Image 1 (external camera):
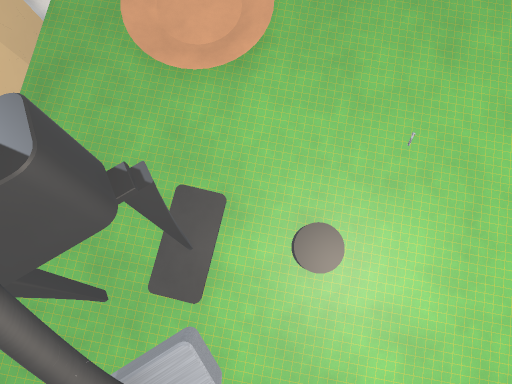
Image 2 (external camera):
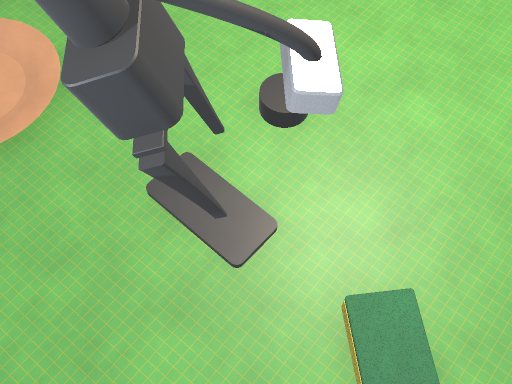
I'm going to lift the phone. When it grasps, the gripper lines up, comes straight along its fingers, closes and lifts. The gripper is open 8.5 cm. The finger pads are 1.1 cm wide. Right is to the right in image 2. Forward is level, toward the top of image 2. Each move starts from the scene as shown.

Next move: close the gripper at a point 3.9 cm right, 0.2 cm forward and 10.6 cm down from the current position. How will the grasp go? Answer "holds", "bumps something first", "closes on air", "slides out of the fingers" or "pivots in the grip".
slides out of the fingers

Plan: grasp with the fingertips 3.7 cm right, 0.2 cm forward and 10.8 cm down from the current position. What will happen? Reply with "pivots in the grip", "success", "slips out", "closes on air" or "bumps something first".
slips out

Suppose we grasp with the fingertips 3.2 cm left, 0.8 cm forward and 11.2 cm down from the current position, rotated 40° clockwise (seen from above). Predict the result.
A finger hits the phone on the way in.

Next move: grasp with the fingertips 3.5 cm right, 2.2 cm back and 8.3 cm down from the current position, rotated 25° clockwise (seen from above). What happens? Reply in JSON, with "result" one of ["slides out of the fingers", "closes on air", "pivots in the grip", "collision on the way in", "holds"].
{"result": "closes on air"}

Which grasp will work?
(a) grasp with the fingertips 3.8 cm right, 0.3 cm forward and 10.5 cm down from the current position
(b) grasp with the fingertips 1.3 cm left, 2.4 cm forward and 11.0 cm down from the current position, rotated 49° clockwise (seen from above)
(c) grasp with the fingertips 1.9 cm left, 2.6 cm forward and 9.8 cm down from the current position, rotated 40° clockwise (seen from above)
(b)

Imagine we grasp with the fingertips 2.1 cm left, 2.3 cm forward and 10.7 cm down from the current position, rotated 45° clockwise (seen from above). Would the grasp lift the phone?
Yes.
